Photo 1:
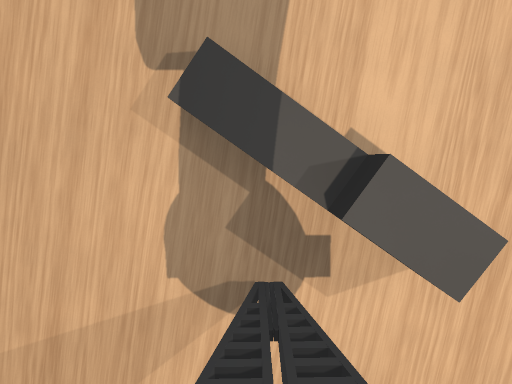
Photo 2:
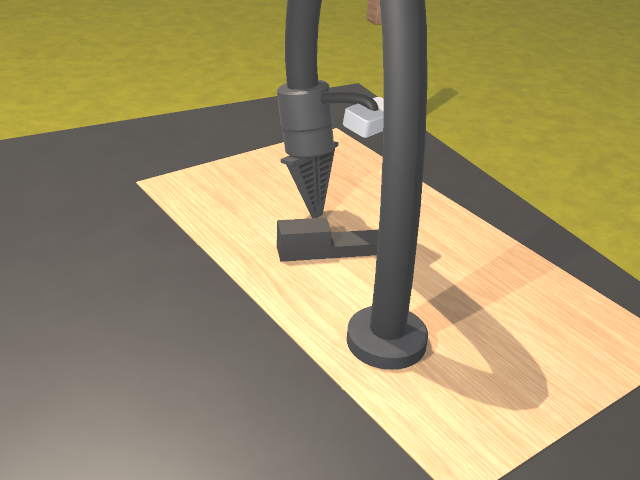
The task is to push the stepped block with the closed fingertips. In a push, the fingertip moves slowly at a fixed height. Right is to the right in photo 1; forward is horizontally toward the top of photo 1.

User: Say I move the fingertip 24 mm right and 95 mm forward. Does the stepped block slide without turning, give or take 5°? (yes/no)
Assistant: no

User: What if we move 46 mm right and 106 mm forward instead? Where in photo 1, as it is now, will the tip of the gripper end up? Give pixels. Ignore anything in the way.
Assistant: (361, 84)

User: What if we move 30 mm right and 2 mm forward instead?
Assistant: (323, 283)

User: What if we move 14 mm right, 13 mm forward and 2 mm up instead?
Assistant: (295, 264)

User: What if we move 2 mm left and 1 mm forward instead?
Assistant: (264, 284)

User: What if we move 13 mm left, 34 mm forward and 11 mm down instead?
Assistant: (243, 220)
